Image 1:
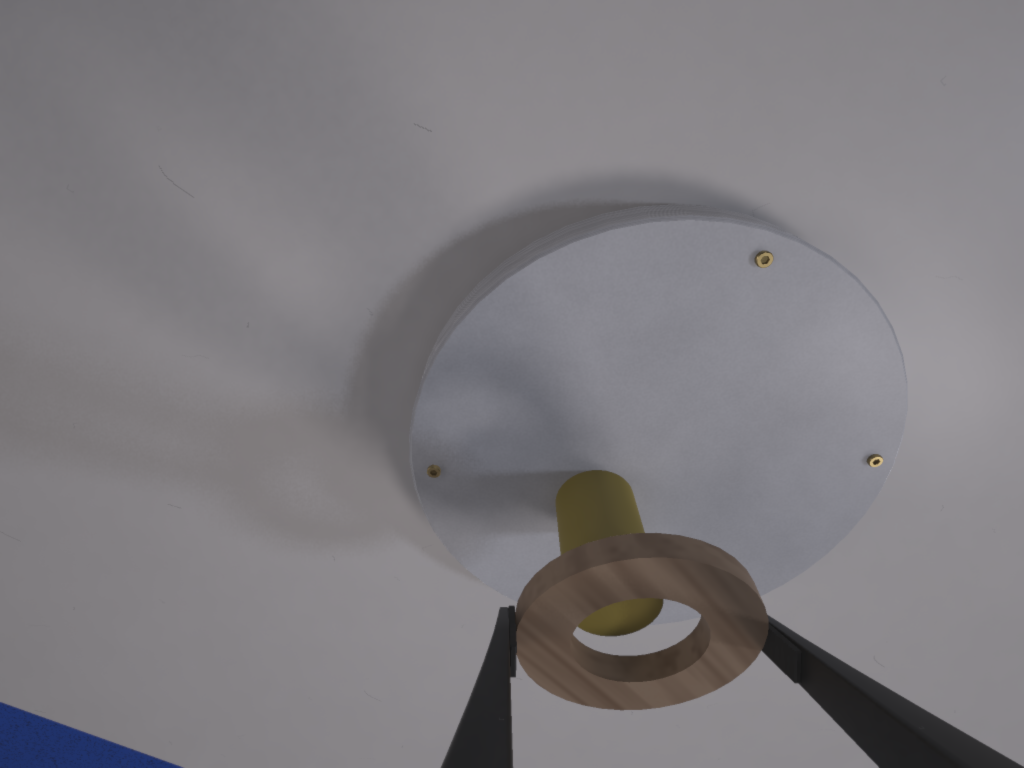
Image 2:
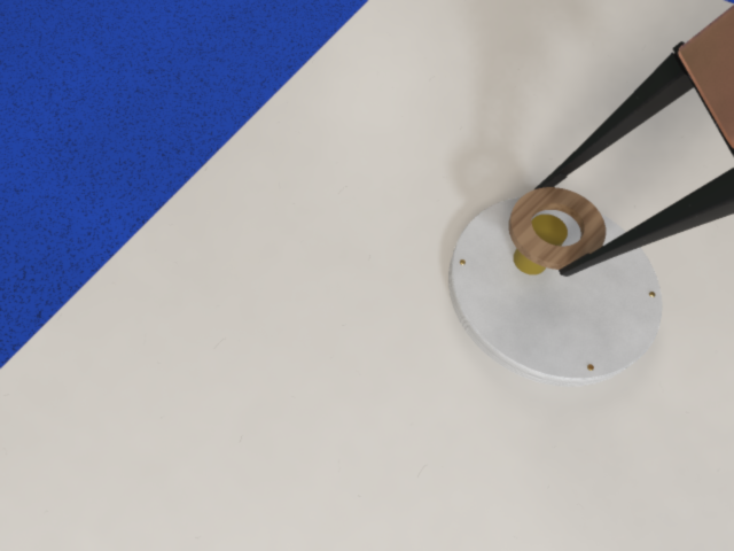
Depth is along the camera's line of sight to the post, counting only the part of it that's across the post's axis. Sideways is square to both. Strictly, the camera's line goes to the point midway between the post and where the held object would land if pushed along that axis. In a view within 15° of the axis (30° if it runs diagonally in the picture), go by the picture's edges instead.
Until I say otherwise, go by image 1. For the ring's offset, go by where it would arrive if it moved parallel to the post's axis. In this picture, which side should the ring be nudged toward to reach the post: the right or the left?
It should be nudged toward the left.

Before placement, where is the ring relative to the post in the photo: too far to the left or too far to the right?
It's too far to the right.

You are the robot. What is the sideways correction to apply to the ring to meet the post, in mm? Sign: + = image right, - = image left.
-4 mm

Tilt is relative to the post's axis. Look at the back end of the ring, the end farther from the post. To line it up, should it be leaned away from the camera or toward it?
Toward it

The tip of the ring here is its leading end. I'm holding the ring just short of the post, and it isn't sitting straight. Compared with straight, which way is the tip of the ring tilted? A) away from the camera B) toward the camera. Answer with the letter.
B

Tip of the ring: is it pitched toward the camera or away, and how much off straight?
Toward, 3°
